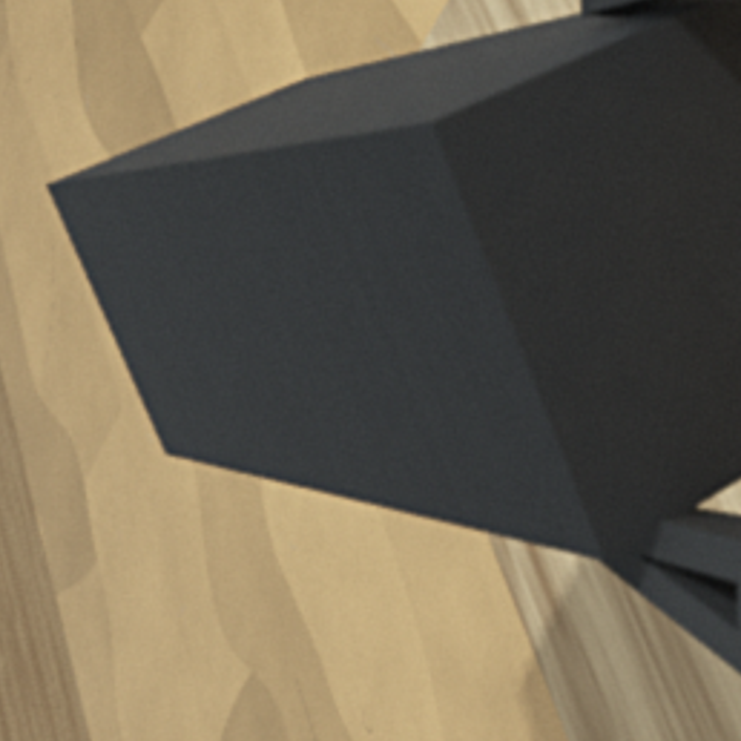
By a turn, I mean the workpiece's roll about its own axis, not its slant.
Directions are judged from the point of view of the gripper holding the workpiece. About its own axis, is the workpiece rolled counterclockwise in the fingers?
yes

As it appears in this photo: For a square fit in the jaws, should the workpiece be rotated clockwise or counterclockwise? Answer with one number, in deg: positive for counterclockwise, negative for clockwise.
-23
